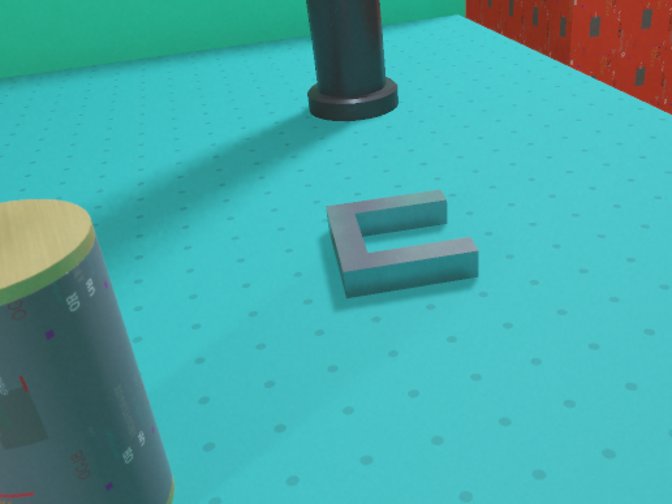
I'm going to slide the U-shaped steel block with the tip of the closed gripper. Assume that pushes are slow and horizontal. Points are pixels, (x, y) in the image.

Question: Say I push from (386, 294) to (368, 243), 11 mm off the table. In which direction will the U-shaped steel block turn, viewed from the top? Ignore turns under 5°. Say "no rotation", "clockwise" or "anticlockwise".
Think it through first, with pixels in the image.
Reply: In the image, it goes mostly up.
The center of mass is at (385, 241).
The push's line passes left of the center of mass.
Pushing up, left of the center of mass, turns it clockwise.
Answer: clockwise
